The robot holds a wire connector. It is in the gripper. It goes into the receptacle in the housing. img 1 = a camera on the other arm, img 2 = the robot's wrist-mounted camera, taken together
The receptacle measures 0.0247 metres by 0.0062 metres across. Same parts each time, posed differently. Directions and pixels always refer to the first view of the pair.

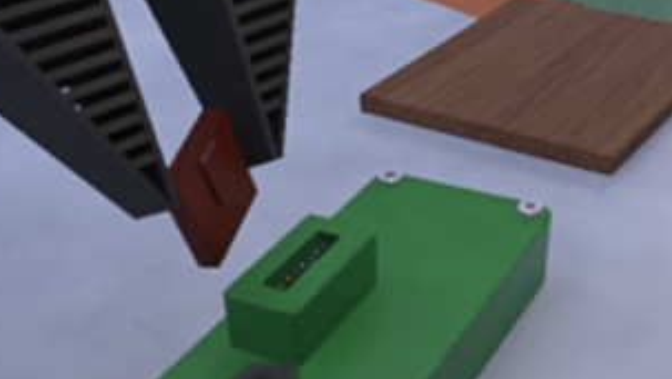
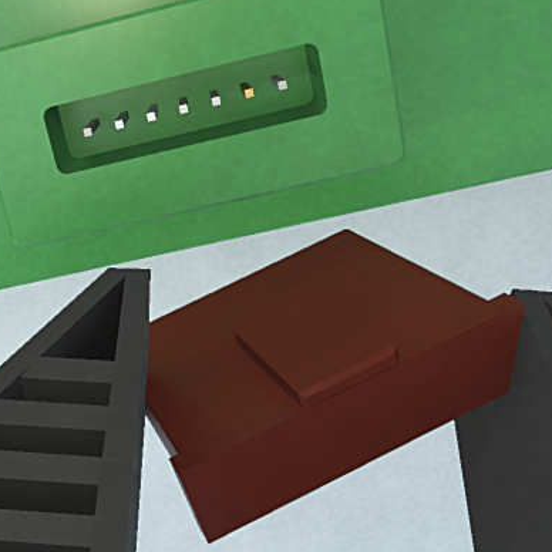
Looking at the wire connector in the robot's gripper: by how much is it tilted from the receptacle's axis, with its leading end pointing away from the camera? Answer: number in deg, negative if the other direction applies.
+11
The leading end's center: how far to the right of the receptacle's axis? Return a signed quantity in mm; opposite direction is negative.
-15
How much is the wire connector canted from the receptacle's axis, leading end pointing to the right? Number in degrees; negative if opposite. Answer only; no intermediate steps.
+14
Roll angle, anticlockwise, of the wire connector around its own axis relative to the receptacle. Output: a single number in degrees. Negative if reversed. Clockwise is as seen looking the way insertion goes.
+8
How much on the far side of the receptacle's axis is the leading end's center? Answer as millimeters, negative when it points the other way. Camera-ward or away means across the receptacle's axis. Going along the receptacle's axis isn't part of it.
+9
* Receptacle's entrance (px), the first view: (302, 259)
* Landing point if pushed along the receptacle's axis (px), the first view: (231, 243)

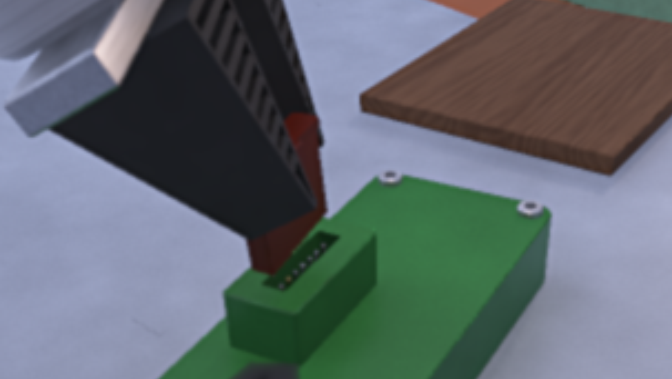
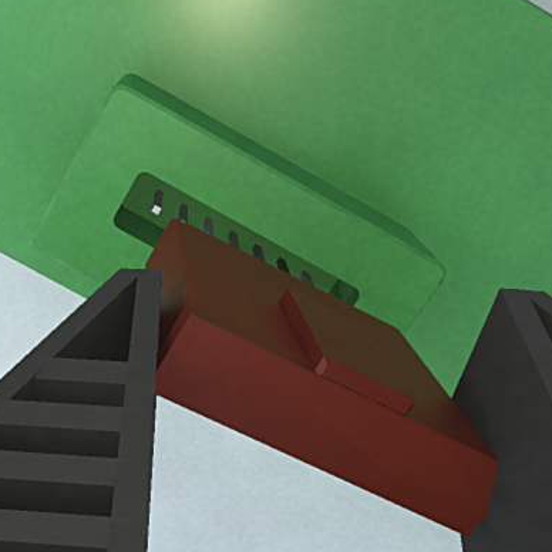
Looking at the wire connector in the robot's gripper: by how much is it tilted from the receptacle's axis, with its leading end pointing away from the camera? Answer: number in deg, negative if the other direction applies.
+5
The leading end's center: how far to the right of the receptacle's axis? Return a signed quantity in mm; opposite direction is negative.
-2
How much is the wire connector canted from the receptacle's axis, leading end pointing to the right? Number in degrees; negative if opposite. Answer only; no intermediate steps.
+4
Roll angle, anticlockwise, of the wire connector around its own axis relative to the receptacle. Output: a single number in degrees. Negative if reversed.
+1
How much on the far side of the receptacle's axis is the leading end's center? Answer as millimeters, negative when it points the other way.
-3
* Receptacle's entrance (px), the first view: (302, 259)
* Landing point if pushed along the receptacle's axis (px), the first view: (293, 267)
